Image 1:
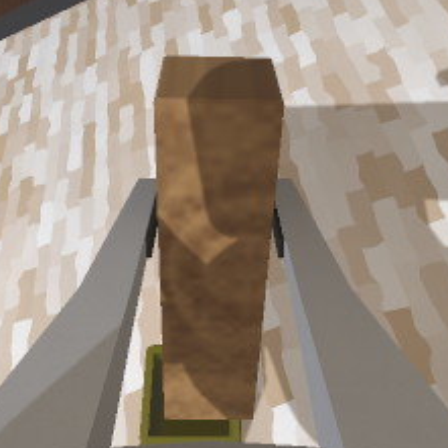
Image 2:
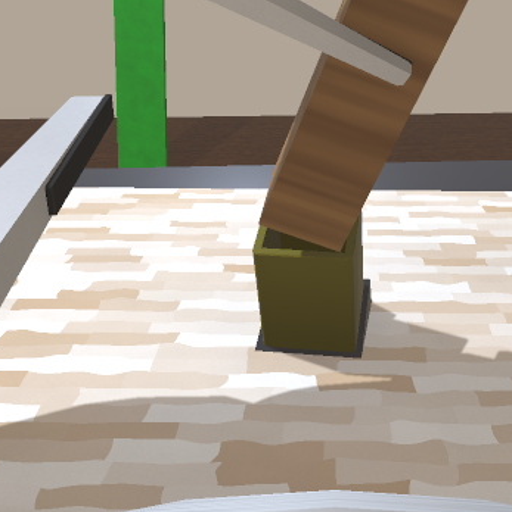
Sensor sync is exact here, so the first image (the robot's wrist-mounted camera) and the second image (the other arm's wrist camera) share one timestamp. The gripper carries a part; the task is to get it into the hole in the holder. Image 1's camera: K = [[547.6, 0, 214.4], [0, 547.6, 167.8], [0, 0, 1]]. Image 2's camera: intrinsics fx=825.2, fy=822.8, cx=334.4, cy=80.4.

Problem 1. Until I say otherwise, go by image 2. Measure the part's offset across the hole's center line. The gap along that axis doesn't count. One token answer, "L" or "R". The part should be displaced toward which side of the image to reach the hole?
R
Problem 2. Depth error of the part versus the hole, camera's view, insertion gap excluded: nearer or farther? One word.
nearer
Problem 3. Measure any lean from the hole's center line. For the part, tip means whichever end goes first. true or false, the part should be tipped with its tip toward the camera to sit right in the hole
true
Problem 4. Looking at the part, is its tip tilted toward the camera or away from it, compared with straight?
away
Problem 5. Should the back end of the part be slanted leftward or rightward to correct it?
It should be slanted leftward.
